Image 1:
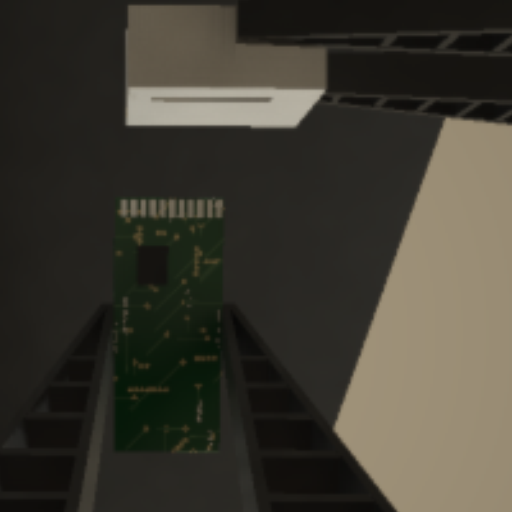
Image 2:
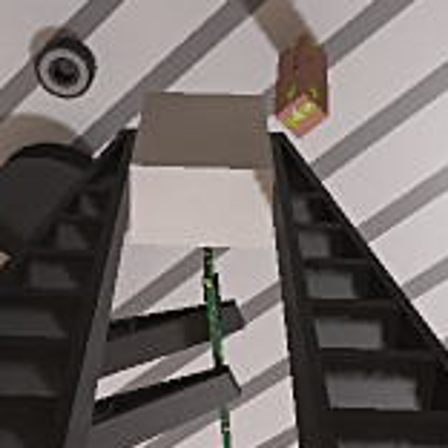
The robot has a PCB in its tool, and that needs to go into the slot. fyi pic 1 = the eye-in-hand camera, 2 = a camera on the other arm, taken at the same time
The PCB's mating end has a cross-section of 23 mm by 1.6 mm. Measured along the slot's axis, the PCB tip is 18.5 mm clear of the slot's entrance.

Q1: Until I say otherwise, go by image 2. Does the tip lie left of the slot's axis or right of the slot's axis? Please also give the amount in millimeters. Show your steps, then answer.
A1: Tip at [206, 251], slot at [173, 192]
Gap along the axis ≈ 18.5 mm
Pushed straight in, it lands at [209, 177]
Its miss has a component of 36.0 px right
Scale that way ≈ 4.74 px/mm
Offset = 36.0 / 4.74 = 7.6 mm
Answer: 7.6 mm right

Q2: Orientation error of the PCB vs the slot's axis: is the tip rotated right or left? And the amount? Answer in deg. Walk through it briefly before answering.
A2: Tip at [206, 251]
50 mm back along its center line: [226, 425]
If it were straight, that would be at [200, 426]
The difference has a component of 25.6 px right
At about 4.03 px/mm, that's 25.6 / 4.03 = 6.4 mm
Its back end leans asin(6.4 / 50) = 7° that way, so its tip points left
Answer: 7° left

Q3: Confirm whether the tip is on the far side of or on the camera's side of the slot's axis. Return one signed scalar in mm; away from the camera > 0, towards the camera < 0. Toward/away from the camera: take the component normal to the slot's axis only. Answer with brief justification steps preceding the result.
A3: Image 2: tip at [206, 251], slot at [173, 192]
Image 1: tip at [169, 197], slot at [211, 99]
Let g be the gap along the axis, d the offset away from image 2's camera, and s the offset to the right in image 2
s ≈ 7.6 mm
In image 2 it looks 13.1 mm out along the axis: 0.89 g - 0.45 d + 0.01 s = 13.1
In image 1 it looks -8.8 mm across the axis (right is positive): -0.99 d - 0.14 s = -8.8
Solving: g = 18.6 mm, d = 7.8 mm
Answer: 7.8

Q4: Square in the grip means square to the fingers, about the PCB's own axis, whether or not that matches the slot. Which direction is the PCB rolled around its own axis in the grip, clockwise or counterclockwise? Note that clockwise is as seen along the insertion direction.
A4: Clockwise
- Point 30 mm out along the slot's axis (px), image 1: [211, 248]
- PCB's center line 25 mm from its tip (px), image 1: [168, 316]
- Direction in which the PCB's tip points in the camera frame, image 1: [0.01, -0.99, -0.11]
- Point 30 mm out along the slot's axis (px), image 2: [171, 314]
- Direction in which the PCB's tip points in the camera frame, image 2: [-0.11, -0.91, -0.41]
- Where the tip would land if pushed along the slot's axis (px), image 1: [169, 110]

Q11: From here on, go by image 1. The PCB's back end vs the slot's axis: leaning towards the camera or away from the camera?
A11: Away
